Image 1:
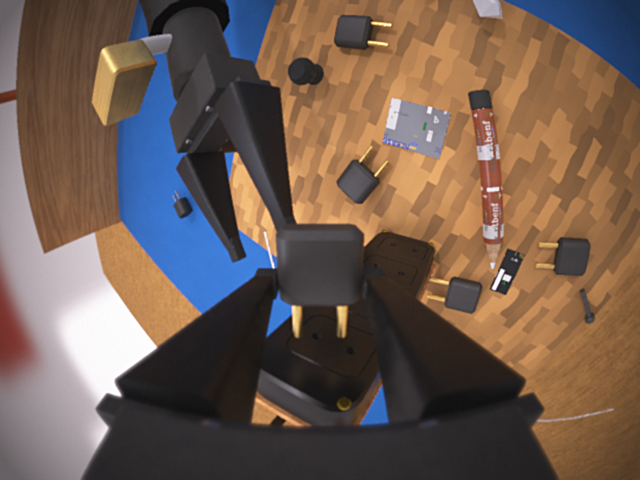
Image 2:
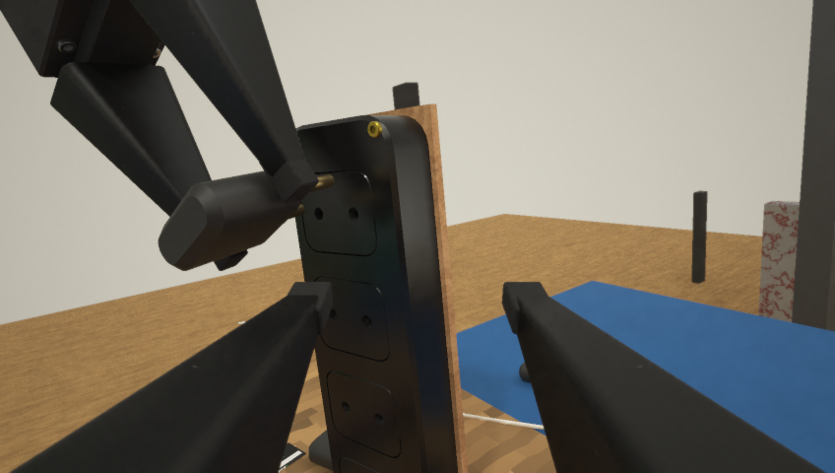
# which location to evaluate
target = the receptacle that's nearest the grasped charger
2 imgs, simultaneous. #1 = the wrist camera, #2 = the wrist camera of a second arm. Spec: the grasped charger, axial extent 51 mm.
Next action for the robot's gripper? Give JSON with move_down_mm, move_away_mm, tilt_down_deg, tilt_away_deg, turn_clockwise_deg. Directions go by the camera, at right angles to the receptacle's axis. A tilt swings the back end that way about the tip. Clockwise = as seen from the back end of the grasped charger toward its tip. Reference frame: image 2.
{"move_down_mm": 8.1, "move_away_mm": 4.2, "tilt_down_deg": -4, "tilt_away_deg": 5, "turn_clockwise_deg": 31}
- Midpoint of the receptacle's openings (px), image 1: (333, 343)
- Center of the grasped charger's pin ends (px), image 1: (319, 335)
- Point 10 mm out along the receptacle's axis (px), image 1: (334, 328)
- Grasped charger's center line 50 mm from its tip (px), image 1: (319, 228)
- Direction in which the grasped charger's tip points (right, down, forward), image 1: [0.00, 0.94, 0.34]
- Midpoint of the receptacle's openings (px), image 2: (335, 213)
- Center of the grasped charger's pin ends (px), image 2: (315, 195)
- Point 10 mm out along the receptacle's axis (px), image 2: (315, 218)
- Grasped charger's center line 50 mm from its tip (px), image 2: (182, 231)
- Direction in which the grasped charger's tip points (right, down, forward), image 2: [0.51, -0.27, 0.82]
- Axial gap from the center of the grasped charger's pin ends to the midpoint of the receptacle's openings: 11 mm
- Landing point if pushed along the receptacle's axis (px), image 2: (338, 191)
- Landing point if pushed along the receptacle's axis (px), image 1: (318, 351)
